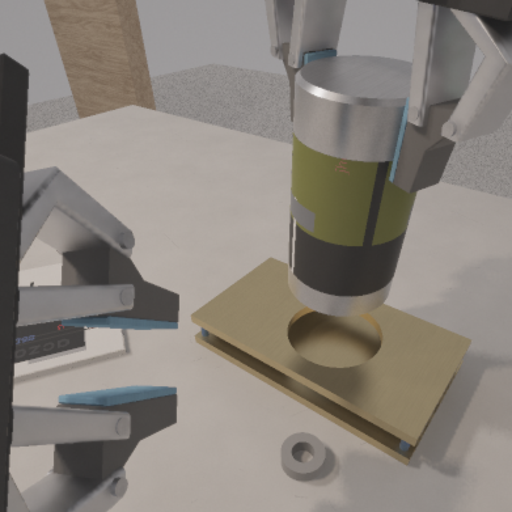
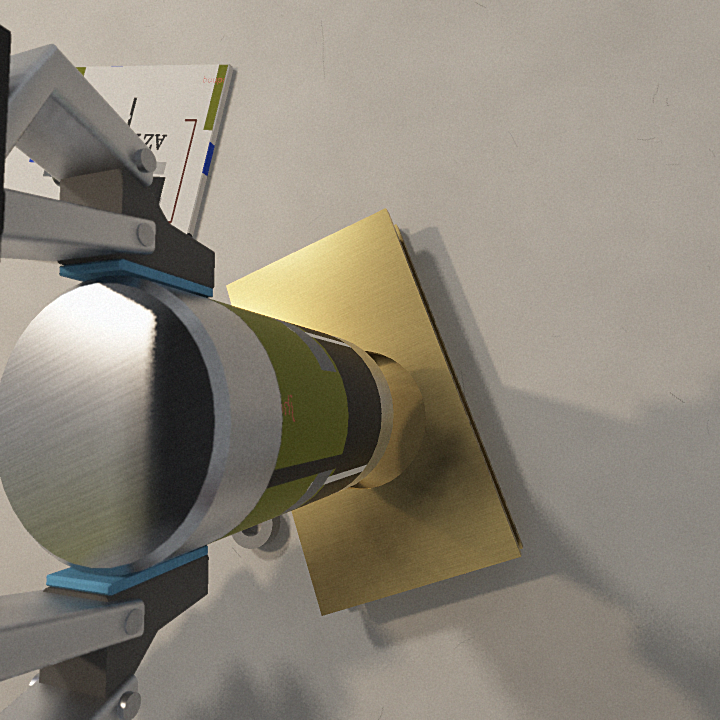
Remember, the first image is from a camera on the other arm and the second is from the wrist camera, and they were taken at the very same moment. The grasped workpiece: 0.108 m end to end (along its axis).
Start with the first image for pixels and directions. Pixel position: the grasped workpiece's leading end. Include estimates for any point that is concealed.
(338, 282)

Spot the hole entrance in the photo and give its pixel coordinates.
(334, 332)

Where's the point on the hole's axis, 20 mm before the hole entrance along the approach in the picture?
(337, 308)

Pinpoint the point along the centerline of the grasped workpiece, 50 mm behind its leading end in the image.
(349, 206)

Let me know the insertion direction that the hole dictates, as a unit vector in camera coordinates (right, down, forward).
[0.00, 0.75, 0.66]

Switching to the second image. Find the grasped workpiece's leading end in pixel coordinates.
(320, 413)

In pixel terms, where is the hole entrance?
(357, 418)

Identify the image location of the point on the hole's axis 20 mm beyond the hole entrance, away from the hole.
(342, 416)

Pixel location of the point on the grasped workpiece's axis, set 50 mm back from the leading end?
(251, 416)

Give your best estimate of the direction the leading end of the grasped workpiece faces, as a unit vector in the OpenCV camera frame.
[0.34, 0.07, 0.94]

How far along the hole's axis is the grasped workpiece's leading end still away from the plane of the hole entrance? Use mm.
40.4 mm

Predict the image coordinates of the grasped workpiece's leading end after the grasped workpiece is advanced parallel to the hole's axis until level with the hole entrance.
(354, 419)

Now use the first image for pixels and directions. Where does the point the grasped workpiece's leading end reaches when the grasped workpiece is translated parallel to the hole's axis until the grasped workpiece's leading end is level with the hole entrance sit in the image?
(332, 333)

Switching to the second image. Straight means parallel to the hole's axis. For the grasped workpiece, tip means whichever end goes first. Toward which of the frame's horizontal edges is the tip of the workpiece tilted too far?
Toward the top edge

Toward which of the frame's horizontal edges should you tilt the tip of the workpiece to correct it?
Toward the bottom edge

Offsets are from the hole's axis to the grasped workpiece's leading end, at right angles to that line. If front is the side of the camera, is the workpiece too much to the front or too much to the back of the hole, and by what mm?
Too much to the back, 1.6 mm.

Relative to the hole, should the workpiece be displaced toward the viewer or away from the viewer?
Toward the viewer

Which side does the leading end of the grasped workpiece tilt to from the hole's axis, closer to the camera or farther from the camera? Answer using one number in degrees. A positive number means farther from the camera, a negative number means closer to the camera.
-0.9

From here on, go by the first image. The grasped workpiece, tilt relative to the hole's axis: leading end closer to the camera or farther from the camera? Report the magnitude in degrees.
Farther, 4.4 degrees

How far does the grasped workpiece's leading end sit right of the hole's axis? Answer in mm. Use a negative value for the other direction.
-1.1

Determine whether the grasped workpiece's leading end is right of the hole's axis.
No
